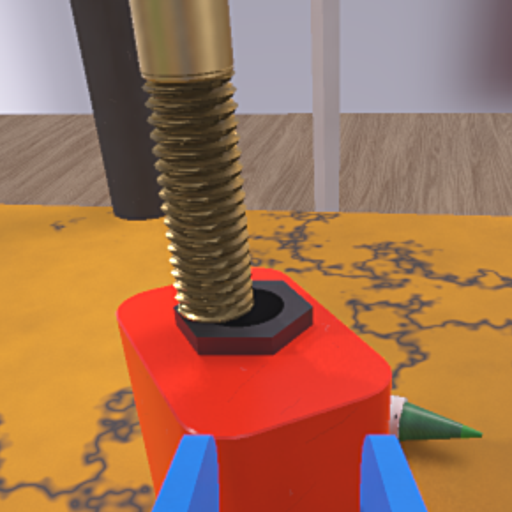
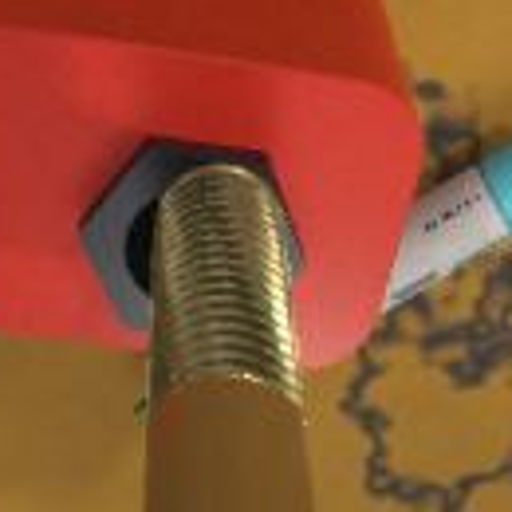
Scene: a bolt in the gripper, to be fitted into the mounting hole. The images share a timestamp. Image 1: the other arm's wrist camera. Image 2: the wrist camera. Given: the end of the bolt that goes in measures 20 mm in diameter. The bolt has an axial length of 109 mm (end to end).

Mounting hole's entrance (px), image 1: (242, 306)
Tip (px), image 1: (216, 306)
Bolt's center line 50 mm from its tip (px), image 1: (190, 93)
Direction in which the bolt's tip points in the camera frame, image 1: [0.05, 0.80, 0.60]
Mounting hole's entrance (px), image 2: (192, 251)
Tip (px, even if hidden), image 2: (218, 221)
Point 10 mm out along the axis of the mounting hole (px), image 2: (192, 285)
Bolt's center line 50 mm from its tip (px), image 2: (225, 416)
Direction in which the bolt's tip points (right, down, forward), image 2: [0.00, -0.68, 0.74]
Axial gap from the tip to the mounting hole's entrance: 0.2 mm
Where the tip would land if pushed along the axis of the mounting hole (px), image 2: (218, 220)
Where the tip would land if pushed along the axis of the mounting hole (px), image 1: (216, 307)

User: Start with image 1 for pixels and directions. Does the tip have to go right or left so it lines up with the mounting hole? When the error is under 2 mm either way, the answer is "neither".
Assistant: Right

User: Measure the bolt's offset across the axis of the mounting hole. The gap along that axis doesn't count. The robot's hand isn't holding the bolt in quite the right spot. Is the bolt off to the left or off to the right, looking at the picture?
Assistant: It's off to the left.

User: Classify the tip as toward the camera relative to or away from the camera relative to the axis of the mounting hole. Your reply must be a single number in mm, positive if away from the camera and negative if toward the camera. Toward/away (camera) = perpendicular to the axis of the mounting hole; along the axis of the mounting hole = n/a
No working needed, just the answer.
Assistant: 1.1
